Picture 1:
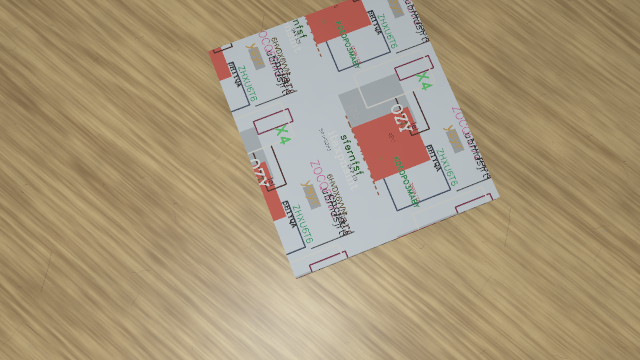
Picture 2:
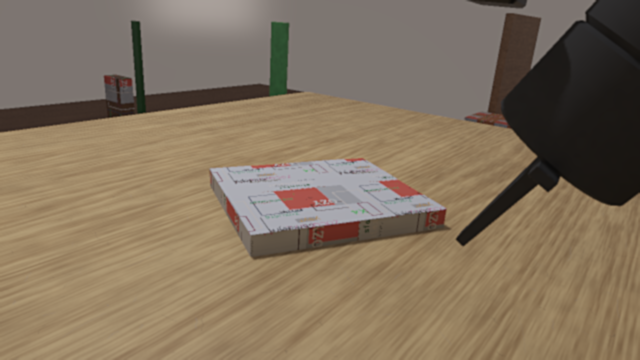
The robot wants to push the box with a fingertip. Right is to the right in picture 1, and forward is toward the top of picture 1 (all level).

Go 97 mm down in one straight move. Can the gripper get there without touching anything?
No.
